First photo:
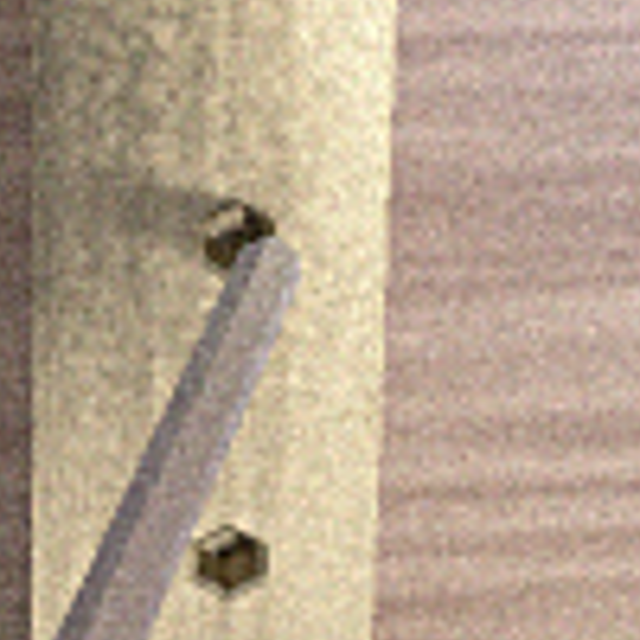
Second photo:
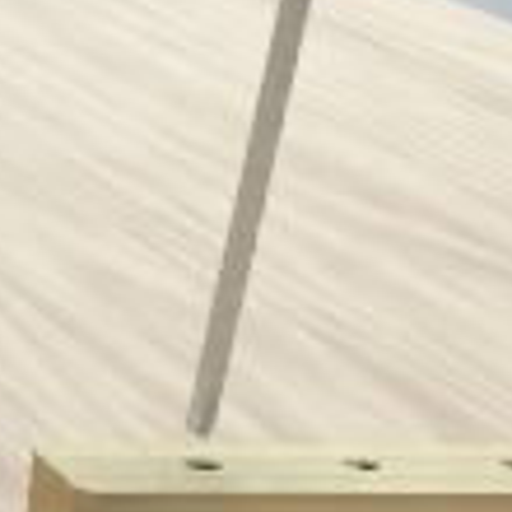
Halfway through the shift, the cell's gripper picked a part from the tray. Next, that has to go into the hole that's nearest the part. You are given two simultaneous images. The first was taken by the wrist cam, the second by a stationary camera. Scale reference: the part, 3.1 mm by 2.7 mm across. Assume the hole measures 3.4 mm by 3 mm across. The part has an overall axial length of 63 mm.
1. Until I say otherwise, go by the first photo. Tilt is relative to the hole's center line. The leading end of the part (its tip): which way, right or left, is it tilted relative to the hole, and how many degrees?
Right, 12°
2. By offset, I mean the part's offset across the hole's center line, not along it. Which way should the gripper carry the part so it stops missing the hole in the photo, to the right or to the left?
It should carry it to the left.
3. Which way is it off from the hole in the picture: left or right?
Right
